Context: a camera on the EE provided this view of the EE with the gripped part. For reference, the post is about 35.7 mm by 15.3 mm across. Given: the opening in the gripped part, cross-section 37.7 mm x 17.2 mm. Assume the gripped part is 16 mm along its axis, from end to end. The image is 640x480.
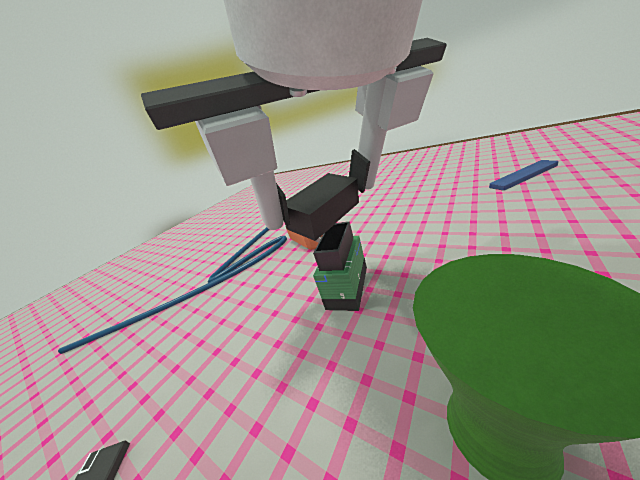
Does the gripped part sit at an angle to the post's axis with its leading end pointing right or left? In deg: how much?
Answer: Left, 6.2°
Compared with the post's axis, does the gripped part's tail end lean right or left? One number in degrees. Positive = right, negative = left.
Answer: +6.2
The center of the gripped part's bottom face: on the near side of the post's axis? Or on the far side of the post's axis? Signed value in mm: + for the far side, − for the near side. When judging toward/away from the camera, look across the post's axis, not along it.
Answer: -1
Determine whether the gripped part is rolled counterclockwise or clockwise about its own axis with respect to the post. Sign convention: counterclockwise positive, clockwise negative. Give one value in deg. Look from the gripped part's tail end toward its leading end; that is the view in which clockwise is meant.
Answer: -24.7
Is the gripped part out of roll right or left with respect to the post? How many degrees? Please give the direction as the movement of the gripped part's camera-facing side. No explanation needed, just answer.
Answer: Left, 24.7°
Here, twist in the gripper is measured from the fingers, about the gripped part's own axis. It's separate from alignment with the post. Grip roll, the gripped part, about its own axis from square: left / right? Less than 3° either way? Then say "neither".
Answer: Right
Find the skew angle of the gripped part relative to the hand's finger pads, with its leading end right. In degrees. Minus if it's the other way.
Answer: 0.0
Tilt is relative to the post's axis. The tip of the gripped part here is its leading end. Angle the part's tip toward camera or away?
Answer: toward
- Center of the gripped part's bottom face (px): (324, 216)
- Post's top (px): (332, 236)
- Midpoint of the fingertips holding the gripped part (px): (321, 201)
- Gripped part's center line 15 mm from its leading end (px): (320, 193)
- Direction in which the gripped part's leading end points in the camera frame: [0.15, 0.77, 0.62]
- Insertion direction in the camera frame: [0.27, 0.84, 0.46]
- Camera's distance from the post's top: 14.2 cm
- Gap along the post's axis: 15 mm
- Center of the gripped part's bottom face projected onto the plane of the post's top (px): (330, 237)
